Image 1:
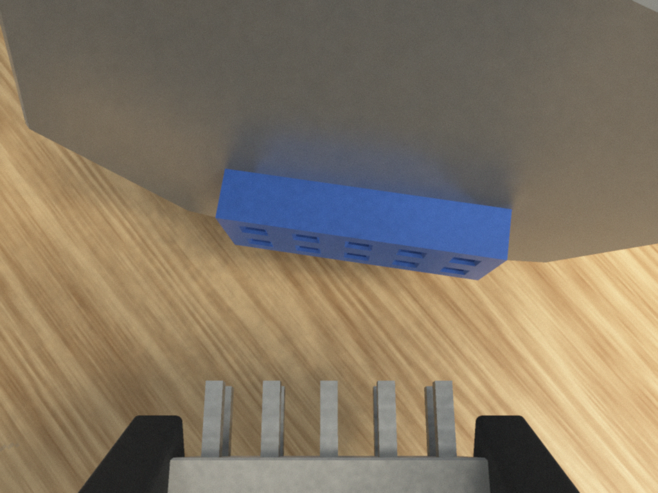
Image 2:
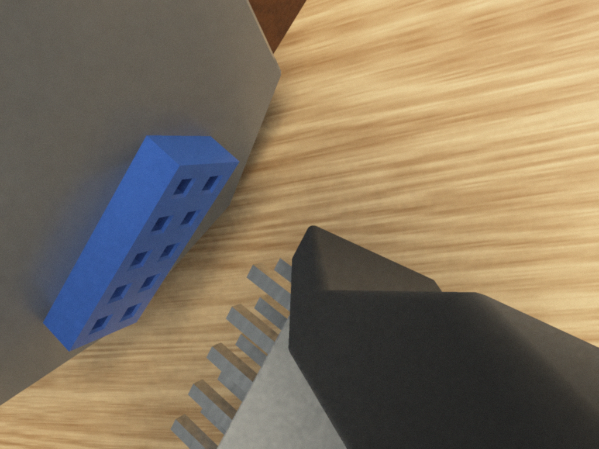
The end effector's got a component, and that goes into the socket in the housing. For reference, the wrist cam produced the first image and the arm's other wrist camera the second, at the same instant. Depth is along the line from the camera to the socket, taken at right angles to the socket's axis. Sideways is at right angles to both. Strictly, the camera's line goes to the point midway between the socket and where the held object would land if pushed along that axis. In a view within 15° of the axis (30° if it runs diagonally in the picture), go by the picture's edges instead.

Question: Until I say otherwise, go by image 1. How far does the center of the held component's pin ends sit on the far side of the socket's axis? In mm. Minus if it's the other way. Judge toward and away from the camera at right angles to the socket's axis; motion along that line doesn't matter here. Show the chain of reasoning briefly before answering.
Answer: Image 1: leading end at (329, 384), socket at (357, 251)
Image 2: leading end at (228, 343), socket at (154, 256)
Let g be the gap along the axis, d the offset away from image 1's camera, and s the offset to the right in image 1
s ≈ -1.4 mm
In image 1 it looks 20.0 mm out along the axis: 0.98 g + 0.21 d = 20.0
In image 2 it looks 1.8 mm across the axis (down is positive): -0.57 d - 0.82 s = 1.8
Solving: g = 20.7 mm, d = -1.1 mm
So: -1.1
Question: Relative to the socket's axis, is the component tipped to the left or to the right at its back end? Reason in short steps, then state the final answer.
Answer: Leading end at (329, 384)
10 mm back along its center line: (329, 455)
If it were straight, that would be at (318, 454)
The difference has a component of 10.4 px to the right
At about 6.98 px/mm, that's 10.4 / 6.98 = 1.5 mm
Its back end leans asin(1.5 / 10) = 9° that way, so its leading end points to the left
So: Right
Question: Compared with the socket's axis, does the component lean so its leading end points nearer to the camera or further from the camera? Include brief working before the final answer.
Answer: Leading end at (329, 384)
10 mm back along its center line: (329, 455)
If it were straight, that would be at (318, 454)
The difference has a component of 0.8 px nearer to the camera
At about 0.84 px/mm, that's 0.8 / 0.84 = 1.0 mm
Its back end leans asin(1.0 / 10) = 6° that way, so its leading end points further from the camera
So: Further
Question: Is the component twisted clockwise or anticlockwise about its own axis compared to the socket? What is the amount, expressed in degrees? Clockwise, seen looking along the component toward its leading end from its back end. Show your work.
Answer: Across its leading end, its midline runs from (212, 384) to (445, 384)
Matched to the socket, that would run from (212, 384) to (445, 384)
So it's rolled about 0°
So: 0°
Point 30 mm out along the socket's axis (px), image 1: (328, 450)
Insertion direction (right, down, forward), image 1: [0.15, -0.97, 0.21]
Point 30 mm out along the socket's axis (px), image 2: (275, 374)
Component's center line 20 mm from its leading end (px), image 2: (319, 422)
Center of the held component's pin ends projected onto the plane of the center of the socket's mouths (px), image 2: (147, 263)
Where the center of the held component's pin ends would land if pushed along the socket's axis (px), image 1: (349, 248)
